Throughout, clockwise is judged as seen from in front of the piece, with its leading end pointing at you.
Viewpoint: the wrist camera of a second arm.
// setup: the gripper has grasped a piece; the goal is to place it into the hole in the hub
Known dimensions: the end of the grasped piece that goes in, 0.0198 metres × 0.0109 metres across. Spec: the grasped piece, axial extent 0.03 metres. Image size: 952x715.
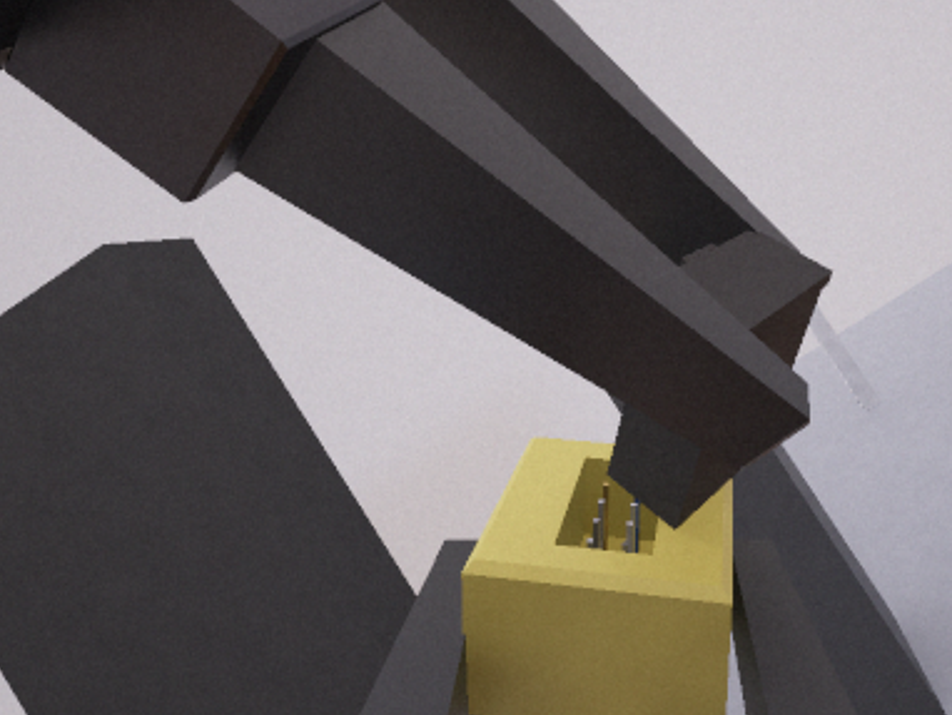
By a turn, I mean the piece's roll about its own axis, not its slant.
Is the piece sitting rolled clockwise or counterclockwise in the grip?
counterclockwise

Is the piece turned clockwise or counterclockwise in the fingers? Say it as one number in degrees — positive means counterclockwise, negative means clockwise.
31
